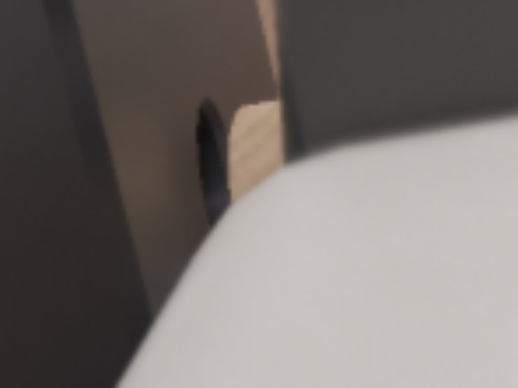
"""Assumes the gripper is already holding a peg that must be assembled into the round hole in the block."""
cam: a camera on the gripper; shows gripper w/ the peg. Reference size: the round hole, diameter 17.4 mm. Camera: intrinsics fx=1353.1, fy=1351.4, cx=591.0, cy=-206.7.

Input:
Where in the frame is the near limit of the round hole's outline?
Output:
[203, 183]
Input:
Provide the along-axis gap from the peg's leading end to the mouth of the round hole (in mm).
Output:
3.9 mm
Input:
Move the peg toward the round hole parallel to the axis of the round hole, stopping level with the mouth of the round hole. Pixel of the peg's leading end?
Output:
[219, 188]
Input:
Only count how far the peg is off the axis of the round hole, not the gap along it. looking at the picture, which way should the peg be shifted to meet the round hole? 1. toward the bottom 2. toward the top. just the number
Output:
2
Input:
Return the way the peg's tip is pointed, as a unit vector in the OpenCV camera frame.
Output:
[-0.98, 0.17, 0.02]
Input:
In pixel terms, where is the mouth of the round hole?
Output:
[219, 180]
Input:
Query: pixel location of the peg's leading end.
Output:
[252, 180]
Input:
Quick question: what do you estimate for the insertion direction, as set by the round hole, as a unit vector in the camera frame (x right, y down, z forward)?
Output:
[-0.97, 0.20, -0.10]
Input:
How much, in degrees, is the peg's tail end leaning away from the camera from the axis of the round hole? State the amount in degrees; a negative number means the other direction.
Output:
-6
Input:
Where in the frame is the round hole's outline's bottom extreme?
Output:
[231, 255]
